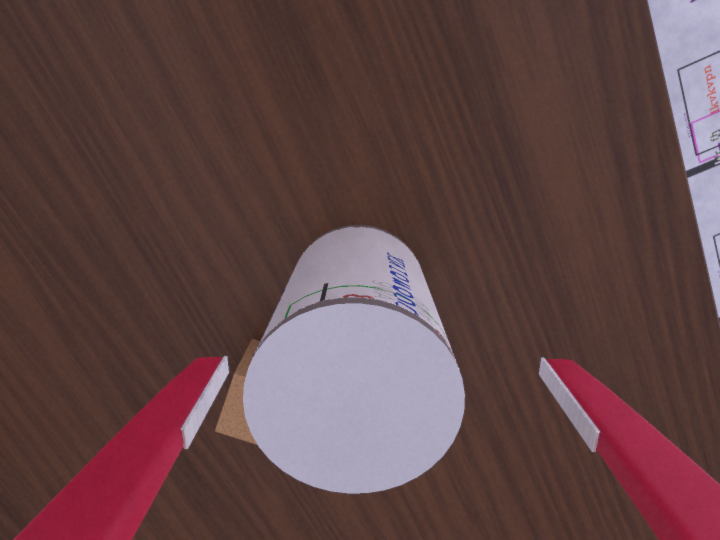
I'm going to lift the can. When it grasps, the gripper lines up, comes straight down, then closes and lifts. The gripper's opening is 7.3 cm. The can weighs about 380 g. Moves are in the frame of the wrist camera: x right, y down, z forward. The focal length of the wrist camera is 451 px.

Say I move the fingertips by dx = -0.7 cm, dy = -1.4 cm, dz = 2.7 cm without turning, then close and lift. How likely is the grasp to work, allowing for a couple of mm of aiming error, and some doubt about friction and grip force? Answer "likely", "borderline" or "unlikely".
unlikely

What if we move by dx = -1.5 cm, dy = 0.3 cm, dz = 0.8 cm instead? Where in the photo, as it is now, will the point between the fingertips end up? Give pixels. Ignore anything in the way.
(321, 369)

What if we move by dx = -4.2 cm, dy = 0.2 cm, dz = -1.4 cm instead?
(177, 390)
